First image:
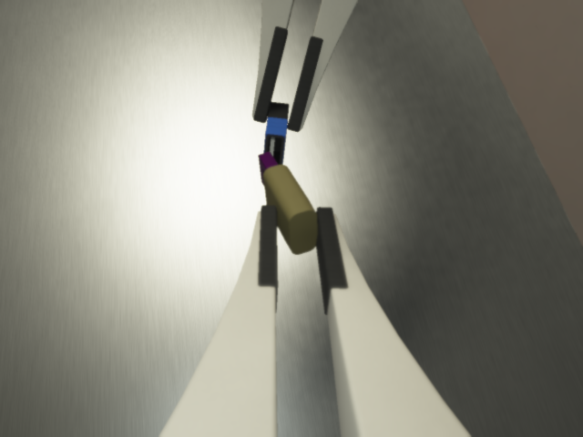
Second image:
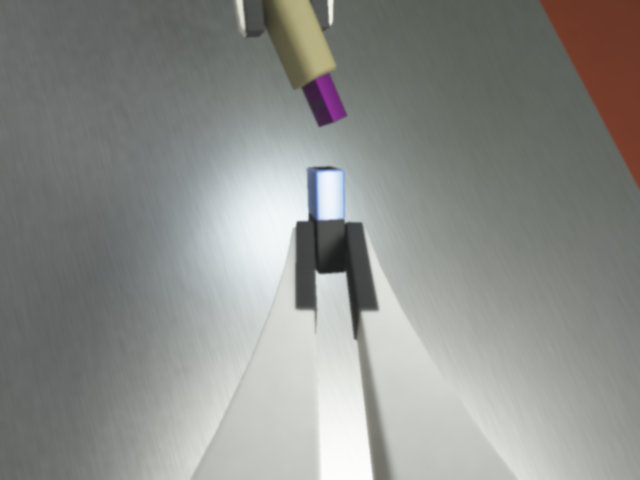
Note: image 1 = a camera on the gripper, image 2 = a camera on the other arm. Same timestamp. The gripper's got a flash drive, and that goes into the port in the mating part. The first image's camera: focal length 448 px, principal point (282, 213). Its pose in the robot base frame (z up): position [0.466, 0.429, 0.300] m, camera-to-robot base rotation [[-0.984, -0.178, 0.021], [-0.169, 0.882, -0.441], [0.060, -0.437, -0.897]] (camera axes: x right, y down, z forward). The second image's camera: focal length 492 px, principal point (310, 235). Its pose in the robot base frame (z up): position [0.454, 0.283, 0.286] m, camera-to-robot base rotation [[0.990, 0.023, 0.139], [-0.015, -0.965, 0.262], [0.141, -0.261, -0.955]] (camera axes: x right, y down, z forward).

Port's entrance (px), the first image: (273, 152)
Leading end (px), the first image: (265, 166)
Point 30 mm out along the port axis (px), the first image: (268, 198)
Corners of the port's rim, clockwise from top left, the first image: (268, 136), (282, 138), (278, 167), (266, 165)
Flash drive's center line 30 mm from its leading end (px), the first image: (296, 221)
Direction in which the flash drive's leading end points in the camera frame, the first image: [-0.34, -0.62, 0.71]
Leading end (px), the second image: (332, 122)
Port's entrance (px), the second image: (324, 168)
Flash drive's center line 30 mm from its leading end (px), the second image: (286, 13)
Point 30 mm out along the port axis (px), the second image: (322, 54)
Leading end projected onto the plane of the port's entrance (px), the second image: (333, 168)
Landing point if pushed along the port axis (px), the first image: (267, 149)
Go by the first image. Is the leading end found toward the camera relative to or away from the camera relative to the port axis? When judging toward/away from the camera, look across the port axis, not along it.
Toward
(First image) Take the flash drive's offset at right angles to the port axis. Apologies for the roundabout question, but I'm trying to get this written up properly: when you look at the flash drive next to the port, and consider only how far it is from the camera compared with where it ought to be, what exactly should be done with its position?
Move it farther from the camera
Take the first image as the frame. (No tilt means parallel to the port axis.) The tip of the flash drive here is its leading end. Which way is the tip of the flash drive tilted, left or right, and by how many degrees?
Left, 23 degrees
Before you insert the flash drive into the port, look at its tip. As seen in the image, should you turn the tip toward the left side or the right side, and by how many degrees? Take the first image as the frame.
The right side, 23 degrees
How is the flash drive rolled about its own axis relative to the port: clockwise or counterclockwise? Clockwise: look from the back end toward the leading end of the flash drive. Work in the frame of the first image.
Counterclockwise
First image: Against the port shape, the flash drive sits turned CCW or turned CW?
CCW
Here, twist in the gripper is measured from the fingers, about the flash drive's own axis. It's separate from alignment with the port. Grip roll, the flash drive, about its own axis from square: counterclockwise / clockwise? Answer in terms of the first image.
Counterclockwise
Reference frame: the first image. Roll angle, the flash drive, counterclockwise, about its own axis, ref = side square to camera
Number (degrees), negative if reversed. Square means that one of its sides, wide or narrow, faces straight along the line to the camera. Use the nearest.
-19
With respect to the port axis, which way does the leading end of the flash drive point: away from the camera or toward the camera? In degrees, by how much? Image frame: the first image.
Toward, 1°
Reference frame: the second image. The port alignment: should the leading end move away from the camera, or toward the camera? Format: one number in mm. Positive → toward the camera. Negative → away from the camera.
-0.5
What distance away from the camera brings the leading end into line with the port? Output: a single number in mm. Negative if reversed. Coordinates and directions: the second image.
0.5
